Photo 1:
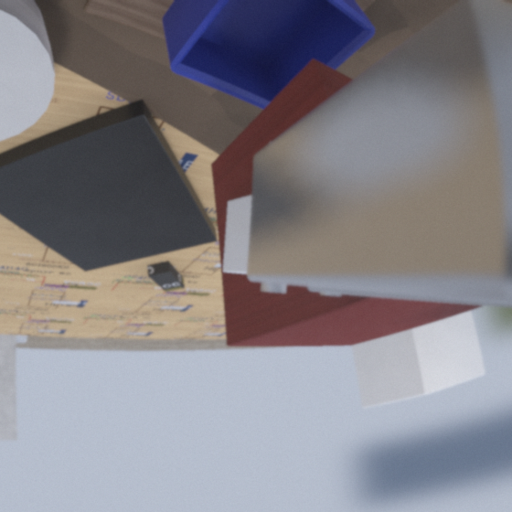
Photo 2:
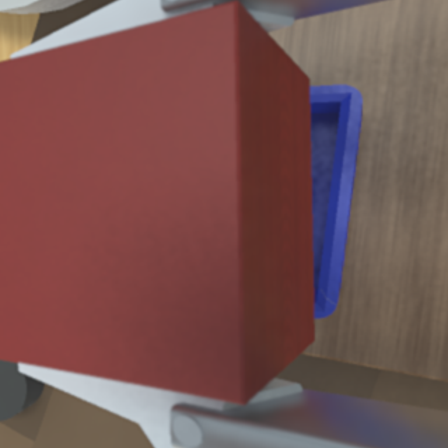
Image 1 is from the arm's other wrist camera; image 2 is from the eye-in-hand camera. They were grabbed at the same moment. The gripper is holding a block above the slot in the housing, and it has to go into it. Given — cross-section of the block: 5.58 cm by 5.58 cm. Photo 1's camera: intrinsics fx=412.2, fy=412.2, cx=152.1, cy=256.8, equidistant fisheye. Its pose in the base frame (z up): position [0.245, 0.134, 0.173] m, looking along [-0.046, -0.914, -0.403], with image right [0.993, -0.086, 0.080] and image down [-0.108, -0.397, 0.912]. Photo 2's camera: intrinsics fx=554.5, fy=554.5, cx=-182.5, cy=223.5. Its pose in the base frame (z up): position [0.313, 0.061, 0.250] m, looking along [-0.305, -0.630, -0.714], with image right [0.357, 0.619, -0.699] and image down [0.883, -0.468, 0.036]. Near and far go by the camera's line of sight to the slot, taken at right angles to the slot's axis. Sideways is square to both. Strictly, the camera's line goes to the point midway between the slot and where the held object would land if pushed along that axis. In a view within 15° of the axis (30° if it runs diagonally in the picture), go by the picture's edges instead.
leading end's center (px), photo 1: [321, 140]
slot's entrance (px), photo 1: [276, 45]
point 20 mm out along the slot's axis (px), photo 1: [290, 77]
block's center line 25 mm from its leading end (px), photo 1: [337, 205]
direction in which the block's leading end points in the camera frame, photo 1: [-0.02, -0.93, 0.36]
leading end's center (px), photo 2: [164, 213]
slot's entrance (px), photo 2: [205, 197]
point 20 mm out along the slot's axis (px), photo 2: [192, 198]
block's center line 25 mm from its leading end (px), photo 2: [127, 211]
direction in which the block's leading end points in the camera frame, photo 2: [0.75, 0.00, 0.66]
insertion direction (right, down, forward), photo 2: [0.70, -0.04, 0.71]
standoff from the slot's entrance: 49.8 mm
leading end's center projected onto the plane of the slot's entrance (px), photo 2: [204, 209]
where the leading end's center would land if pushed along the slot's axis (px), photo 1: [282, 49]

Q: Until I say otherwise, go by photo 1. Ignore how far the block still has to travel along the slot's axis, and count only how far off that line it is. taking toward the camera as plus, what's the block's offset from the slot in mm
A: -3.2 mm

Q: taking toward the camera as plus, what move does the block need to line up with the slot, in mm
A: +3.2 mm

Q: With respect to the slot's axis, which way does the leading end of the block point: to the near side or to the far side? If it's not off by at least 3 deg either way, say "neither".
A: neither

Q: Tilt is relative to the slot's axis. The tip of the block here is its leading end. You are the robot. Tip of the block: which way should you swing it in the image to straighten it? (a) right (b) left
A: b

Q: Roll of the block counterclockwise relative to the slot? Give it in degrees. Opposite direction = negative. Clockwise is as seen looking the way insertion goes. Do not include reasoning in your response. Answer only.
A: 6

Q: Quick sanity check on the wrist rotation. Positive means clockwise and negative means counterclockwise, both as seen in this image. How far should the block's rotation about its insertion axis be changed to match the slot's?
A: 6°
